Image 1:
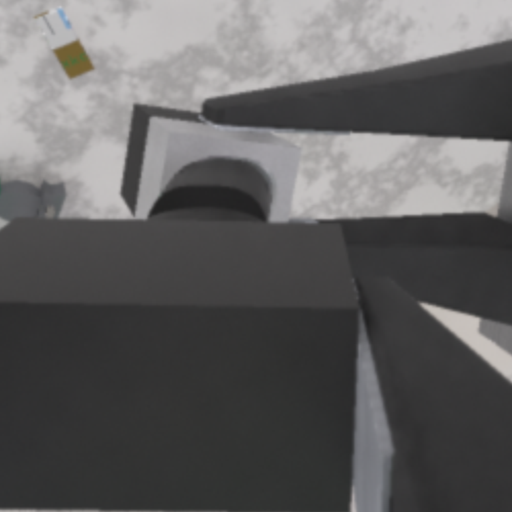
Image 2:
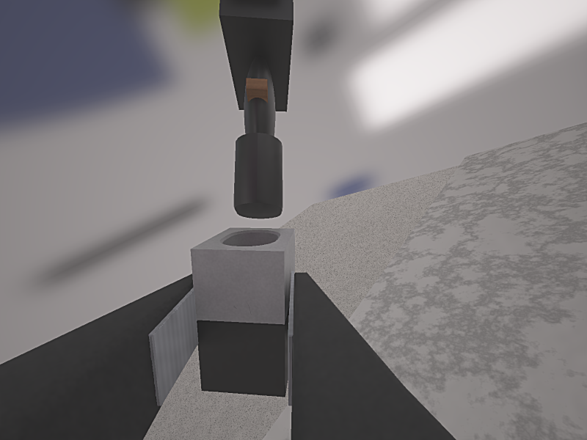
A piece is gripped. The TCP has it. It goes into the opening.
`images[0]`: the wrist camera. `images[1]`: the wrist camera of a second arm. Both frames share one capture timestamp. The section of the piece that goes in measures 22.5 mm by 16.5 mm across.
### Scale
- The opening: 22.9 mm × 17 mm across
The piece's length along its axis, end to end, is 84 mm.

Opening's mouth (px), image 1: (228, 195)
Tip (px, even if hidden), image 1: (219, 196)
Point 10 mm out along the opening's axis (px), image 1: (242, 207)
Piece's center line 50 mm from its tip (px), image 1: (185, 282)
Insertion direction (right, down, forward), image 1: [-0.38, -0.21, 0.90]
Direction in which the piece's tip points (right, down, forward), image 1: [0.00, -0.20, 0.98]
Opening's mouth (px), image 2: (251, 237)
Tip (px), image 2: (258, 211)
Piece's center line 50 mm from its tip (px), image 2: (260, 87)
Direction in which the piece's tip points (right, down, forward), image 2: [0.02, 0.98, -0.20]
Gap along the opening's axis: 8 mm
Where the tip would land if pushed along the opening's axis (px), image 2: (259, 234)
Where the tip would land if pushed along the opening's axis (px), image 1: (210, 187)
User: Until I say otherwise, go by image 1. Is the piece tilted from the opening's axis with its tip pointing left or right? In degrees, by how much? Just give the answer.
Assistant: Right, 22.0°
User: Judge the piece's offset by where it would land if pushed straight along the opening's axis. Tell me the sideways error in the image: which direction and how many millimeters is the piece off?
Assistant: Left, 4 mm
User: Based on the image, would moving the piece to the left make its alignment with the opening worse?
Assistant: Yes
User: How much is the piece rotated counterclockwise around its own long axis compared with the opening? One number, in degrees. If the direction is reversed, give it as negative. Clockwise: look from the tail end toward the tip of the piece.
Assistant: 10.0
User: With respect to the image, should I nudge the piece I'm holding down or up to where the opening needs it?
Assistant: down
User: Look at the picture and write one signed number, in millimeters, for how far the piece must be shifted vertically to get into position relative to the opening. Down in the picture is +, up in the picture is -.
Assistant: +2 mm
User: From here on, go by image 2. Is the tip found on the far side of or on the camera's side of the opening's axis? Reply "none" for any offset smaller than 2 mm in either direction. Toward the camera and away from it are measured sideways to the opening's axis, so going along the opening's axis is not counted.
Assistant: Far side
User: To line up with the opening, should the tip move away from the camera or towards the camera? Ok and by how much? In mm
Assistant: Towards, 4 mm
